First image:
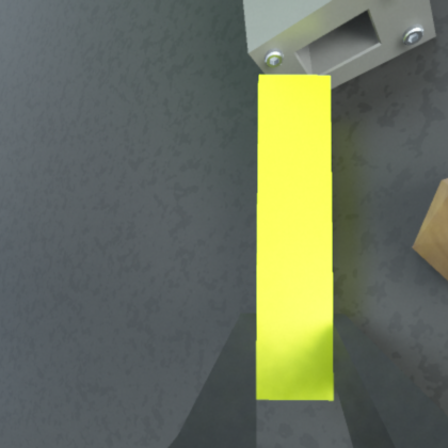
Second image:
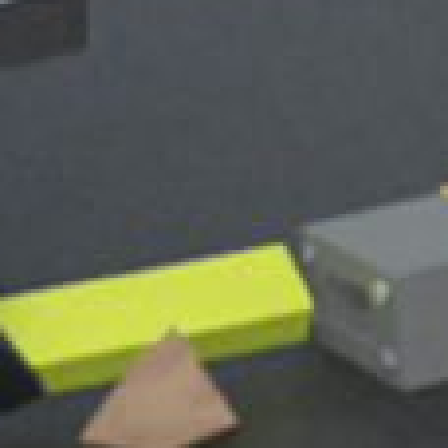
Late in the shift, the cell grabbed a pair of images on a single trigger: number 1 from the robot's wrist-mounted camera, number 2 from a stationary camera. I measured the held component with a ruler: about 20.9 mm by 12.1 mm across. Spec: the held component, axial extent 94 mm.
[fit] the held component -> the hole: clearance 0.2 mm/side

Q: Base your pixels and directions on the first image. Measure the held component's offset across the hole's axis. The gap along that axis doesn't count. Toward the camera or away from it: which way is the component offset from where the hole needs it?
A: Away
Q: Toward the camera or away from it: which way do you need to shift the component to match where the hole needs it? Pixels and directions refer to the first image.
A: Toward
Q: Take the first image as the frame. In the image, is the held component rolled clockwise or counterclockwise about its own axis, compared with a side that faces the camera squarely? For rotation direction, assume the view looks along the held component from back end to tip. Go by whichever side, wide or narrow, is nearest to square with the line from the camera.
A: Clockwise
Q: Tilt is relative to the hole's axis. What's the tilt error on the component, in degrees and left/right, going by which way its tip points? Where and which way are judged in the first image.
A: 6° right
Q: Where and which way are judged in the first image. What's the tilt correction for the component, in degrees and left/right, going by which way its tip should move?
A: 6° left
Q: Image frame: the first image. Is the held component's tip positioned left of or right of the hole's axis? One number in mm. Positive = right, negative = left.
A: -14.7
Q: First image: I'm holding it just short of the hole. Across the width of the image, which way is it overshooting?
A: To the left.
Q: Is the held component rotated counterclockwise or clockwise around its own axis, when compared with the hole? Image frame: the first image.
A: Clockwise
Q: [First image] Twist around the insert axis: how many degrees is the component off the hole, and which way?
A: 32°, clockwise
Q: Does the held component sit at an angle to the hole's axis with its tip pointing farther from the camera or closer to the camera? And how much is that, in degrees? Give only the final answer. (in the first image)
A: Closer, 2°
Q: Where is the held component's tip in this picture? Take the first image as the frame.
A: (292,89)
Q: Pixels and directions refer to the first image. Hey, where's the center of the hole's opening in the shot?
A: (337,48)
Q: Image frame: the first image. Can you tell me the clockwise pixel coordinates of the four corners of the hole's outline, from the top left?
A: (296,53), (367,11), (379,44), (313,79)
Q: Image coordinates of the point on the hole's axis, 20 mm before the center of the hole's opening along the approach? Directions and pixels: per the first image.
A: (346,109)
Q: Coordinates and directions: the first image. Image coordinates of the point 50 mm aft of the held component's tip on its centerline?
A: (292,246)
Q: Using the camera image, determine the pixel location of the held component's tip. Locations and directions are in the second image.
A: (294,291)
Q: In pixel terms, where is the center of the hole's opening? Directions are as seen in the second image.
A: (346,306)
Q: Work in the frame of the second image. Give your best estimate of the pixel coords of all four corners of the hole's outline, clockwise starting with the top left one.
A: (323,271), (366,294), (370,342), (326,318)
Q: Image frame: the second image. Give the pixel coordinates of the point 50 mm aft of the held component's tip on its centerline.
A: (107,329)
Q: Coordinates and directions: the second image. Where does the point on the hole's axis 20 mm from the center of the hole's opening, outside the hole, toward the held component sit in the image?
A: (275,324)
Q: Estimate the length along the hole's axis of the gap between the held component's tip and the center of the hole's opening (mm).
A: 6.3 mm
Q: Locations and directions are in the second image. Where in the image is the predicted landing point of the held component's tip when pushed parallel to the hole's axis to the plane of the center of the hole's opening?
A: (315,286)
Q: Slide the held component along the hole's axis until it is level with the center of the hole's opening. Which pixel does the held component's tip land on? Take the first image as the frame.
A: (290,72)
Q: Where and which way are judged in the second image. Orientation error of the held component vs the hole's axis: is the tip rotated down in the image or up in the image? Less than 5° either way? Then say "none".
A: none
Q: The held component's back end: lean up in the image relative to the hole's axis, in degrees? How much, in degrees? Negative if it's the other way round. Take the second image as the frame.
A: 2
